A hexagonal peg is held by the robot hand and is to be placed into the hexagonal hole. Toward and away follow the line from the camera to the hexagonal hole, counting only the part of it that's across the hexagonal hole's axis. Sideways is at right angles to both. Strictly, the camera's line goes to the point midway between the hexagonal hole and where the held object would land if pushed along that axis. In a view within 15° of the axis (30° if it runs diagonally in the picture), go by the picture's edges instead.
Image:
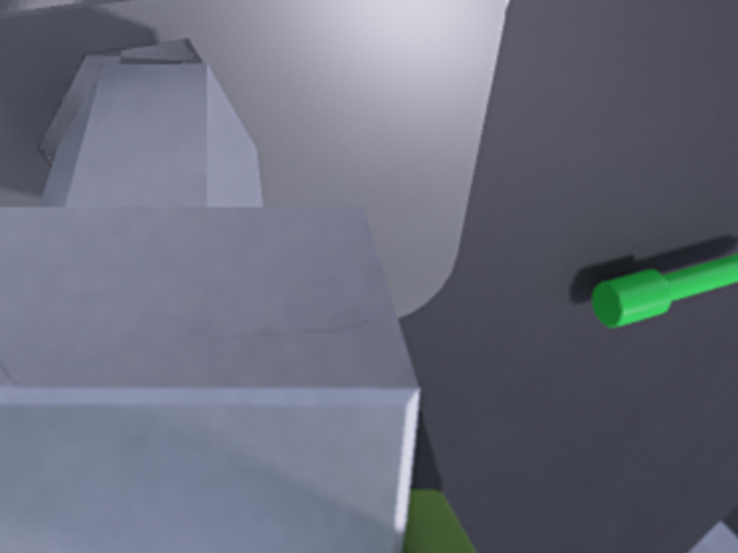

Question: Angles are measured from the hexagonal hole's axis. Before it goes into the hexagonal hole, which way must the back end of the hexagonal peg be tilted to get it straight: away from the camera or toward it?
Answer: The back end must be tilted 21.1° away from the camera.
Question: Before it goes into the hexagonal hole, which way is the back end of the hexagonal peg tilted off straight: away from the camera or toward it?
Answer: The back end is tilted 21.1° toward the camera.
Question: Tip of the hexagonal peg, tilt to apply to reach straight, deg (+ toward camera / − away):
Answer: 21.1°
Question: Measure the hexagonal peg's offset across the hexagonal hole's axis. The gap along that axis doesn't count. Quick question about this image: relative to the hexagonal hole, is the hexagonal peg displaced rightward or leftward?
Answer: It's displaced rightward.
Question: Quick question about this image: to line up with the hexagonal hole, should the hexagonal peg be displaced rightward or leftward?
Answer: It should be displaced leftward.
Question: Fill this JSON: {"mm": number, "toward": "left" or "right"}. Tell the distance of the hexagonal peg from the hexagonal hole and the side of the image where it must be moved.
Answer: {"mm": 0.8, "toward": "left"}
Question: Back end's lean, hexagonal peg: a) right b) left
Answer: b
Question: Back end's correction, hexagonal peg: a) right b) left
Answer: a
